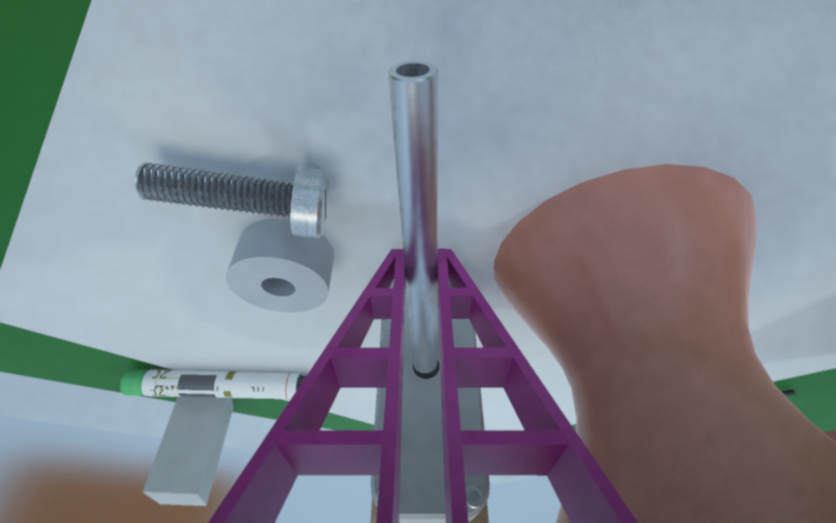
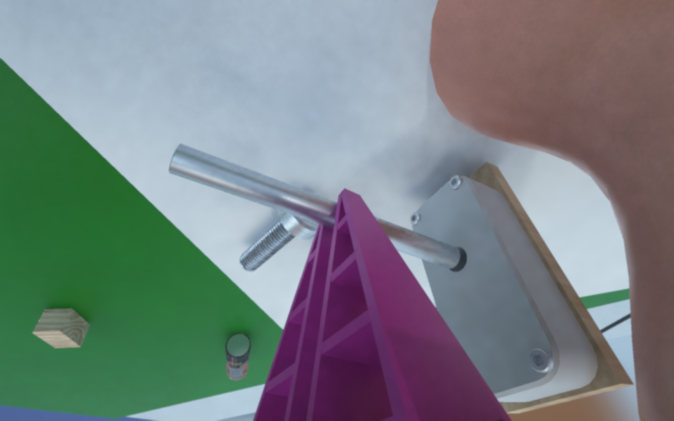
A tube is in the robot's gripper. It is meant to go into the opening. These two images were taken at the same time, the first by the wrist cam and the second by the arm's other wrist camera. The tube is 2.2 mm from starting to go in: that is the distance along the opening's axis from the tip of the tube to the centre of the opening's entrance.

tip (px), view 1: [425, 361]
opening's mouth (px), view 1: [426, 365]
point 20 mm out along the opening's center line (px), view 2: [418, 248]
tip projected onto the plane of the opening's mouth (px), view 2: [455, 258]
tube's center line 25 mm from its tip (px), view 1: [423, 323]
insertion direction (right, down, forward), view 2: [0.86, 0.27, 0.44]
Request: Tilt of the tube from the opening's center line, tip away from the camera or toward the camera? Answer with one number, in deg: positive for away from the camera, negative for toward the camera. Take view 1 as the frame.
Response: -5
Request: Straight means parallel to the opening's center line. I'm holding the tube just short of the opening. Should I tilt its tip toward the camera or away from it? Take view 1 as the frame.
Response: Away from the camera.
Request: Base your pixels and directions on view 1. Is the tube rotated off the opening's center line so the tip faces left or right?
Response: right
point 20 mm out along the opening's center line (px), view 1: [426, 341]
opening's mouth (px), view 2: [456, 259]
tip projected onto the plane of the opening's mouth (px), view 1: [425, 364]
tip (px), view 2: [451, 257]
